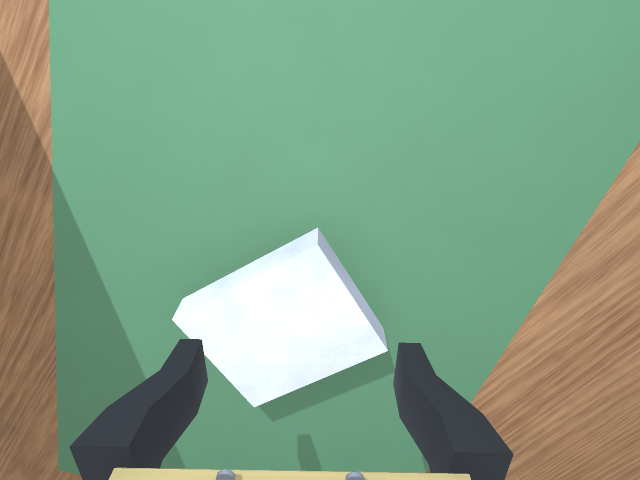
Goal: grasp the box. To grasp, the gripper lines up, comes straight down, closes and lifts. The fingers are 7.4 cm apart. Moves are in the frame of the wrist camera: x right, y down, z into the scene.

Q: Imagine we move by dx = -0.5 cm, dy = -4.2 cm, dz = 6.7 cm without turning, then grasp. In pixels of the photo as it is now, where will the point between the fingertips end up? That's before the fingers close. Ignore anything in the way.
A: (296, 250)

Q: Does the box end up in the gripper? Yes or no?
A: No

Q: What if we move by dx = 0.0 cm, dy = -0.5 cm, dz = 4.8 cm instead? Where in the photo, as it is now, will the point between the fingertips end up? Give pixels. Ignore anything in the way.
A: (305, 323)

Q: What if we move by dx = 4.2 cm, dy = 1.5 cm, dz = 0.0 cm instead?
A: (407, 400)

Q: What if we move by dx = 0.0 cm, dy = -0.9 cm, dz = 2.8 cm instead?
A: (303, 324)

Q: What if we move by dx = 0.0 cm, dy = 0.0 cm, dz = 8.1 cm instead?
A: (307, 320)

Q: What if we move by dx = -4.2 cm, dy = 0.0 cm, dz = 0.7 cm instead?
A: (198, 357)

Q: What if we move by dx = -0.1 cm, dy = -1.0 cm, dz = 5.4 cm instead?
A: (304, 312)

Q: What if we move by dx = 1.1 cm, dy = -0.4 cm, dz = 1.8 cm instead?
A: (328, 341)

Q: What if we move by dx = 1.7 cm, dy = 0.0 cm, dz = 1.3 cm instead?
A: (341, 353)
